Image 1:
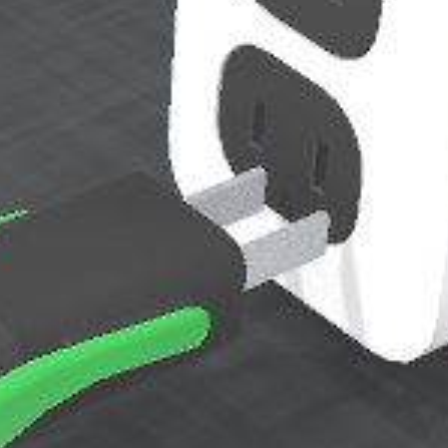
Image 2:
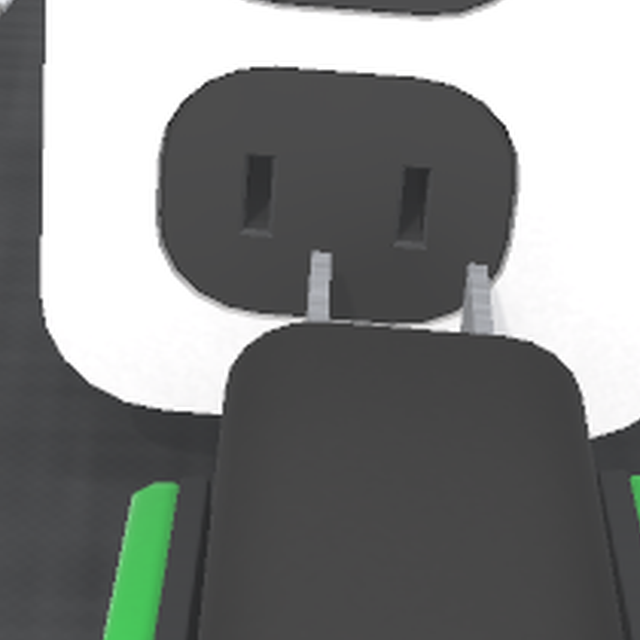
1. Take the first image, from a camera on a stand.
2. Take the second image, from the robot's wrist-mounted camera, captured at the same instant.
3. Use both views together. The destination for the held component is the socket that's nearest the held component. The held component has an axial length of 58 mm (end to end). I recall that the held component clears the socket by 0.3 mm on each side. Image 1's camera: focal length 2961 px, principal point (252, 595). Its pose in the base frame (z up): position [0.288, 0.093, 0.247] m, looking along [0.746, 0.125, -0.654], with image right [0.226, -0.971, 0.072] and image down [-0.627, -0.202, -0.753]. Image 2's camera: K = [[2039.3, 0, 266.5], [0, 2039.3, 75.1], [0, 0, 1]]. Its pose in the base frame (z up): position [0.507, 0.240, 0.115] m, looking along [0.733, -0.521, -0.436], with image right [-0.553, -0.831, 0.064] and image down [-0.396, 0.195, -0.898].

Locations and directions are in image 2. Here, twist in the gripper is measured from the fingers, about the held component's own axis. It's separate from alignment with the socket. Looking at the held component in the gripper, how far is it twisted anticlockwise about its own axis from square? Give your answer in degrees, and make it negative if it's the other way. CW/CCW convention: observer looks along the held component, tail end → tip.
-7

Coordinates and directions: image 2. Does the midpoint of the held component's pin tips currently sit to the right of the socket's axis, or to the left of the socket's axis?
right

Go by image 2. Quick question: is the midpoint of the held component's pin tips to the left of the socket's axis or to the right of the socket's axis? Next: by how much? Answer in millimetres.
5.0 mm right

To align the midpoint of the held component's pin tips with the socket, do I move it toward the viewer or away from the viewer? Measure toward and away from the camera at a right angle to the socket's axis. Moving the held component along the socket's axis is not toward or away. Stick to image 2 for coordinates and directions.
toward

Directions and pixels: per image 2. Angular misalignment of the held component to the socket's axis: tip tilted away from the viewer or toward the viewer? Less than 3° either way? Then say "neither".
neither

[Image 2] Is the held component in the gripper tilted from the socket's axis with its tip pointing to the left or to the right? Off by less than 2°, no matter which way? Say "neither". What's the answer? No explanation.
neither

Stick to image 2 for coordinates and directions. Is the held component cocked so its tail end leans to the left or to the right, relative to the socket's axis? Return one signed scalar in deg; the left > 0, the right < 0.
0

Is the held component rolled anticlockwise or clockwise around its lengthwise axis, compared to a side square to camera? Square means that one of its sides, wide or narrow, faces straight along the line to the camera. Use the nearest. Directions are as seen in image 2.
clockwise
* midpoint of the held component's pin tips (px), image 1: (294, 209)
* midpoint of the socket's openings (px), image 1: (286, 145)
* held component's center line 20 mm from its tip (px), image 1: (179, 258)
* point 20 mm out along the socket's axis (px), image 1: (171, 192)
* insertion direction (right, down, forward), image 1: [0.76, -0.39, 0.53]
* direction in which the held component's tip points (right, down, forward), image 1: [0.75, -0.39, 0.53]
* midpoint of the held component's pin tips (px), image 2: (395, 289)
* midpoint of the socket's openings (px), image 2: (335, 201)
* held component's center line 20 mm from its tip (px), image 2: (400, 433)
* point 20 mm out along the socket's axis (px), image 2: (331, 336)
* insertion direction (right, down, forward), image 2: [0.05, -0.43, 0.90]
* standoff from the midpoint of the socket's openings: 2.8 mm
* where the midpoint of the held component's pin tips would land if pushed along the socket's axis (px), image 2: (395, 271)
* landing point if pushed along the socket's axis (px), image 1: (309, 203)
